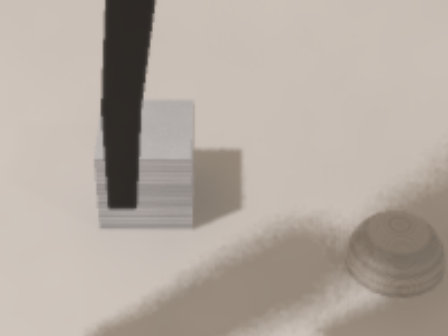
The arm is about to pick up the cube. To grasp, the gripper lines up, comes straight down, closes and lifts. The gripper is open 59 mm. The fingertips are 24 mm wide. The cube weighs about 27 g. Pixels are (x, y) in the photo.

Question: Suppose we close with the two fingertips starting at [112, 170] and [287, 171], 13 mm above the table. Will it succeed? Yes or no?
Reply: No
